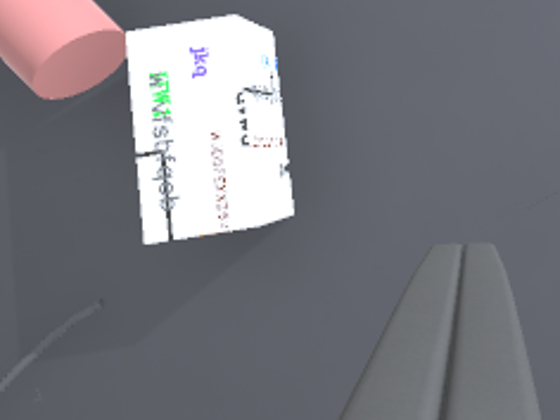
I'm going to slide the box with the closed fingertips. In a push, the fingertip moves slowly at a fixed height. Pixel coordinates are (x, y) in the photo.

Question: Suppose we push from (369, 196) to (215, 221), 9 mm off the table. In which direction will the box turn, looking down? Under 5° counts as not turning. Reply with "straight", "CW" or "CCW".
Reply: CW
